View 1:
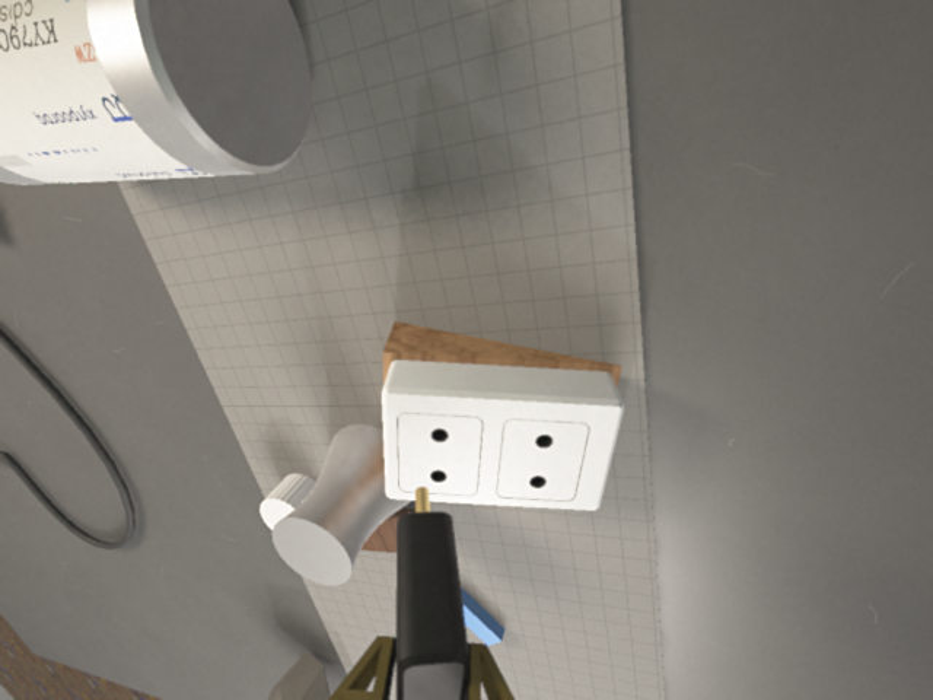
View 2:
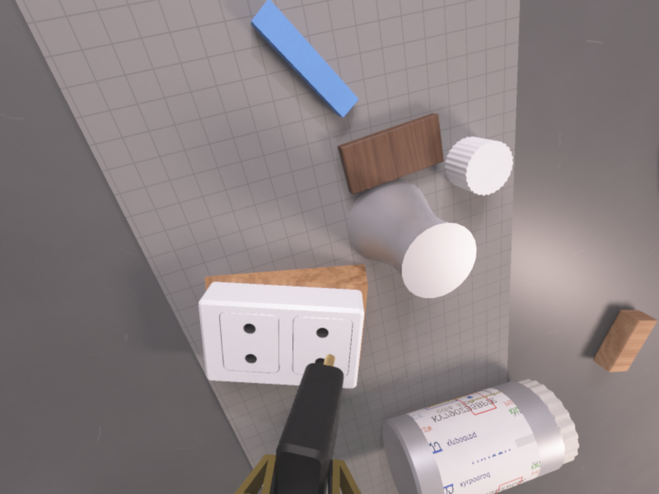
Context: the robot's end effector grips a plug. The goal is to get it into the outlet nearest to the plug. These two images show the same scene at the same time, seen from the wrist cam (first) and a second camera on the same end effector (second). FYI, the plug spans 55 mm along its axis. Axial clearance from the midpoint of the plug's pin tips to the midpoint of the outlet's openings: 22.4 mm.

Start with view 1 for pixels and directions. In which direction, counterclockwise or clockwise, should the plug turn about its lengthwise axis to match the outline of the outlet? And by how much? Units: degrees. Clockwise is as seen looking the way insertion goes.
Counterclockwise, 2°
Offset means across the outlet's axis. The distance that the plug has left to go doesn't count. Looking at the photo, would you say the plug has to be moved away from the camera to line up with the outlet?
No
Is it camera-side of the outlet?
No.
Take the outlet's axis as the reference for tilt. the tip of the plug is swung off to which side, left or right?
left
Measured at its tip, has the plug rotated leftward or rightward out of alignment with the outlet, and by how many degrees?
Leftward, 9°
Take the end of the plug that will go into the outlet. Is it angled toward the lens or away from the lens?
Toward the lens
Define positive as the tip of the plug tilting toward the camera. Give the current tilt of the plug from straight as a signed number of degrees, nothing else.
2
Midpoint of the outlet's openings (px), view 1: [439, 456]
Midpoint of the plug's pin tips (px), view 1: [420, 510]
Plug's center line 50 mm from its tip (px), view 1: [429, 680]
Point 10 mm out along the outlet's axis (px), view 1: [436, 476]
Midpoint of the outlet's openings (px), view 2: [321, 348]
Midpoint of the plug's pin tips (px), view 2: [328, 374]
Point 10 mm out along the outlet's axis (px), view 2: [320, 361]
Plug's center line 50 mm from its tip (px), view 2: [301, 480]
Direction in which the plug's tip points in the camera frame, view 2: [0.17, -0.34, 0.93]
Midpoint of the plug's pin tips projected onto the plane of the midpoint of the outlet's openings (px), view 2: [329, 342]
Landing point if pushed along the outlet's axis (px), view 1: [427, 463]
